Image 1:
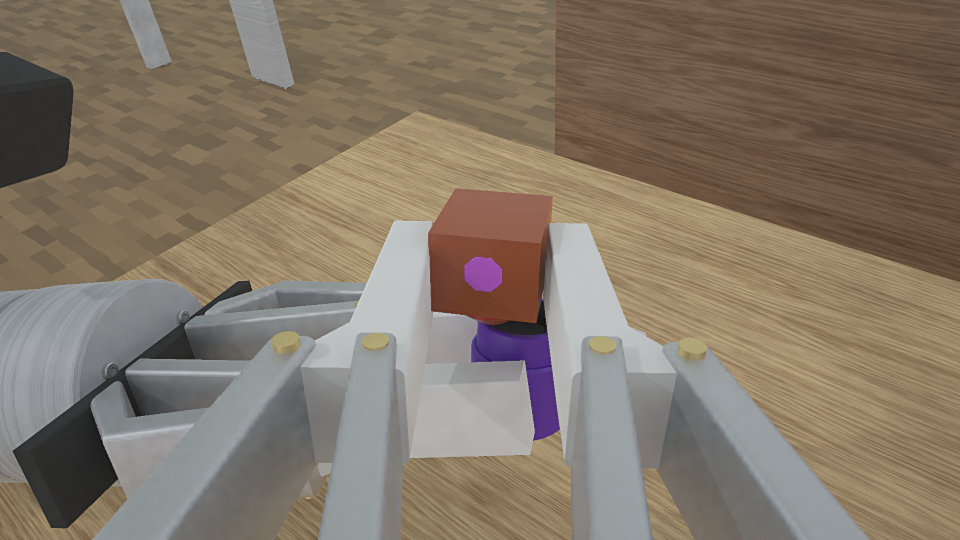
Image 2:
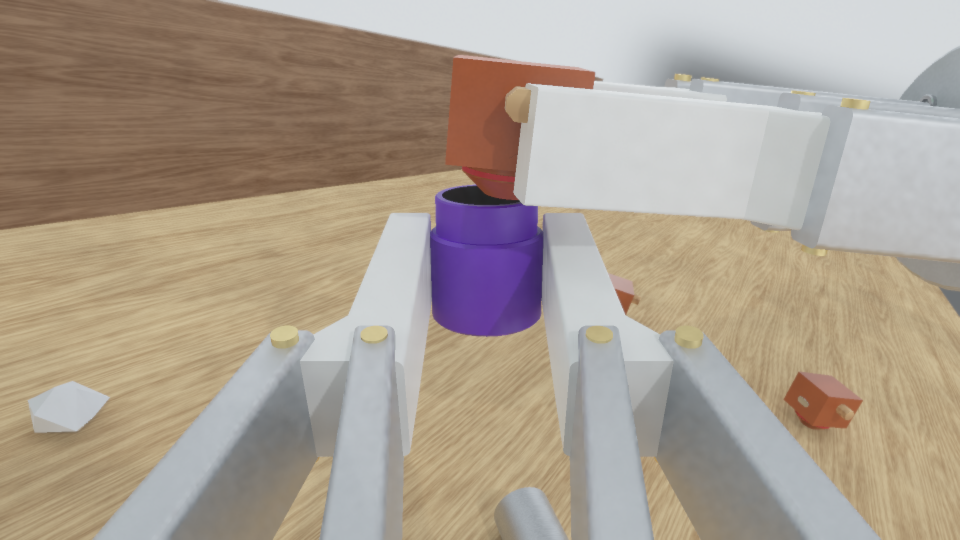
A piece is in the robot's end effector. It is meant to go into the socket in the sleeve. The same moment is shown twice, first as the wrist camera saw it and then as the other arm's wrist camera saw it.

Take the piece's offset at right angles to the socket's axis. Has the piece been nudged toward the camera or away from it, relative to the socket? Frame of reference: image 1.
Toward it
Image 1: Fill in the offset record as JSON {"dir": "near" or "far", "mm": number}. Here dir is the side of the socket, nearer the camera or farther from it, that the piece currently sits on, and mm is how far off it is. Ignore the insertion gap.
{"dir": "near", "mm": 3.5}
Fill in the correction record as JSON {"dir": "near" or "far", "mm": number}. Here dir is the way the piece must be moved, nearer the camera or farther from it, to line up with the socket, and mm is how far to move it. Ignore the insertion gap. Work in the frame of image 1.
{"dir": "far", "mm": 3.5}
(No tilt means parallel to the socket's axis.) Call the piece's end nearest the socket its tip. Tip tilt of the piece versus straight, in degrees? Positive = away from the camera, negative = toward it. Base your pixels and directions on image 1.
+5.5°
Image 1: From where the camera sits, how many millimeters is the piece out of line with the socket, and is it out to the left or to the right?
8.3 mm, to the left
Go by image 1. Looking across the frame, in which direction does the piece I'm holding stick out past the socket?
To the left.
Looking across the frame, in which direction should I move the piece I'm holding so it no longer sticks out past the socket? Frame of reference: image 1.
To the right.
